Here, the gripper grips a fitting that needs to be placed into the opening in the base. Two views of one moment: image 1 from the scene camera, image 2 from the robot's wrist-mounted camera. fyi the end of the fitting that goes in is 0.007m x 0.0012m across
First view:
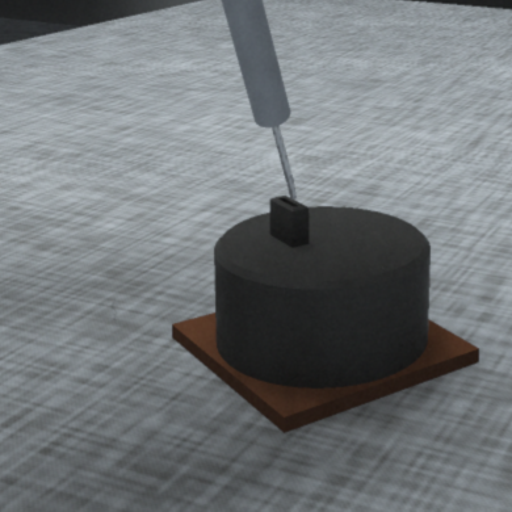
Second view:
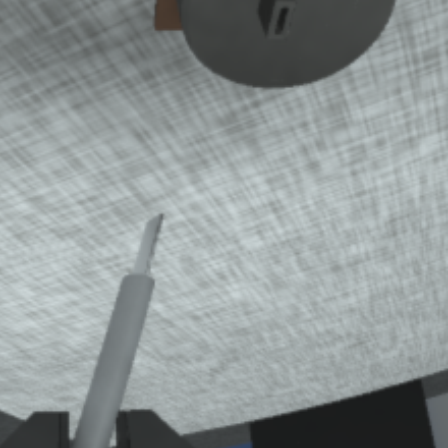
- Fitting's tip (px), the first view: [292, 190]
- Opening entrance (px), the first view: [289, 201]
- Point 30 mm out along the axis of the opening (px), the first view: [288, 77]
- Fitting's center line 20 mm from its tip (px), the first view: [267, 97]
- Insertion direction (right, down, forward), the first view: [-0.03, 0.97, 0.25]
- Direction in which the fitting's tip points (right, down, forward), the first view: [0.16, 0.86, 0.48]
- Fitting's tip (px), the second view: [155, 218]
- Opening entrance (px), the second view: [281, 21]
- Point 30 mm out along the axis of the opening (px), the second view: [319, 131]
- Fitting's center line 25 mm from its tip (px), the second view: [128, 317]
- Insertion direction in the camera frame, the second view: [0.00, -0.79, 0.61]
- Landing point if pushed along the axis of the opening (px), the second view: [148, 153]
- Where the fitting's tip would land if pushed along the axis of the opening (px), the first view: [293, 286]
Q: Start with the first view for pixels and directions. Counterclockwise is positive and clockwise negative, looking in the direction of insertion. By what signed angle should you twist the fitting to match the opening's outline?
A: +27.9°
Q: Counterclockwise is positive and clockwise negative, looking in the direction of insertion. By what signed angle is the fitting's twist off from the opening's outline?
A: -27.9°
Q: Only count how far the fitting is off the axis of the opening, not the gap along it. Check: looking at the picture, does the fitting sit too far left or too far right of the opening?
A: Too far right
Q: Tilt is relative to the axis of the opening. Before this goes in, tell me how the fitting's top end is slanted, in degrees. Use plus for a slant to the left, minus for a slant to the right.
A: +12.4°
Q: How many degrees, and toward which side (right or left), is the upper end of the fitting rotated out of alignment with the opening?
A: 12.4° to the left
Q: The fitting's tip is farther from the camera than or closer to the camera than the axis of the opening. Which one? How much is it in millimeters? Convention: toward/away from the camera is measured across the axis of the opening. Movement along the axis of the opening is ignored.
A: 49.1 mm closer
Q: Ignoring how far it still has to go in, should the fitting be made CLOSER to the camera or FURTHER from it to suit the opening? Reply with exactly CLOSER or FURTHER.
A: FURTHER
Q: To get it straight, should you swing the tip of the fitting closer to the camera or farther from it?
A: closer
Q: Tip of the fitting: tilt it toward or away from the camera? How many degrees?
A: Toward, 13.3°
